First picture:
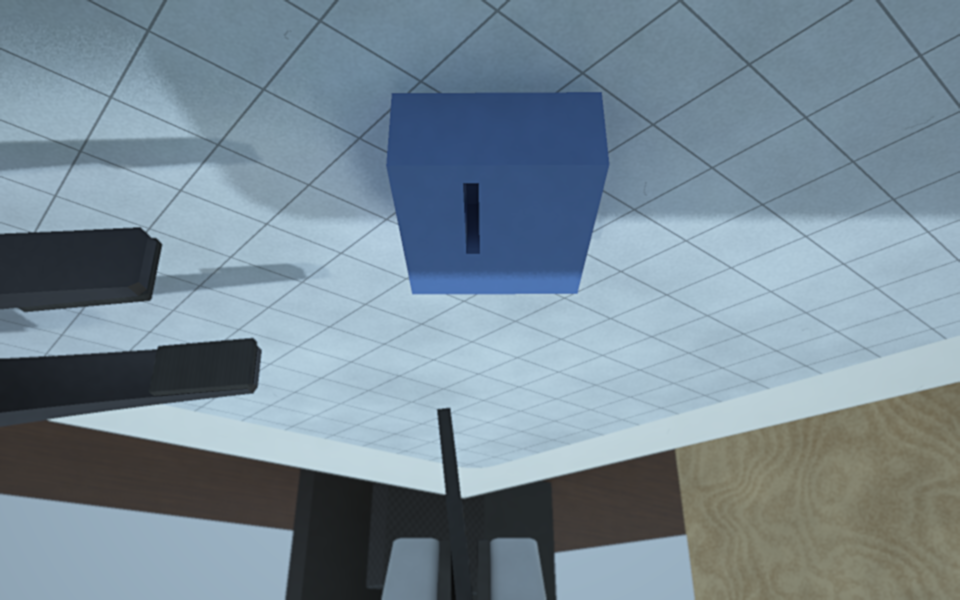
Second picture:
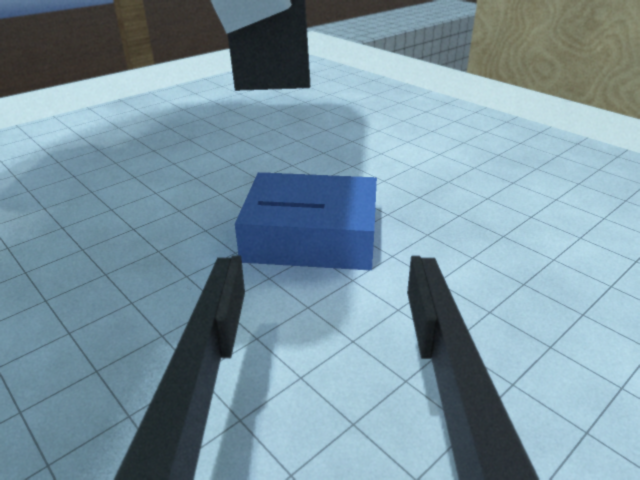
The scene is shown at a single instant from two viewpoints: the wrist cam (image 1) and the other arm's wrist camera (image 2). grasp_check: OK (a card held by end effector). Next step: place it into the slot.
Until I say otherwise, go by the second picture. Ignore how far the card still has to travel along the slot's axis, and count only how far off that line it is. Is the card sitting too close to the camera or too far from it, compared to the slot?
Too close
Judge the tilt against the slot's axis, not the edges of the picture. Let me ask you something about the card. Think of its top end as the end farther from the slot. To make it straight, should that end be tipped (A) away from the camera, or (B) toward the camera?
B
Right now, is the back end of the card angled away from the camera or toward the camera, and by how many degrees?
Away from the camera, 8 degrees
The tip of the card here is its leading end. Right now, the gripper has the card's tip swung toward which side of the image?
Right
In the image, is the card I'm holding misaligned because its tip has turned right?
Yes
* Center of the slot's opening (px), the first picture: (472, 221)
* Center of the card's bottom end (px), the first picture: (447, 435)
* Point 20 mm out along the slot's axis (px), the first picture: (471, 312)
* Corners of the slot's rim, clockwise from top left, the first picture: (462, 182), (478, 182), (480, 253), (466, 253)
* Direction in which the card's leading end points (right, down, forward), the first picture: [-0.13, -0.85, 0.51]
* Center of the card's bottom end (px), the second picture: (272, 89)
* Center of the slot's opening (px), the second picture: (290, 204)
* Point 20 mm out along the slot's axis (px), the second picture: (288, 154)
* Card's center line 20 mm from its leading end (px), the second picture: (266, 20)
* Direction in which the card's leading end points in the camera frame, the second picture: [0.06, 0.89, 0.45]
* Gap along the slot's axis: 44.1 mm
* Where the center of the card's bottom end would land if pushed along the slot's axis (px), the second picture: (280, 209)
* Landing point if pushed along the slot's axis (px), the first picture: (452, 211)
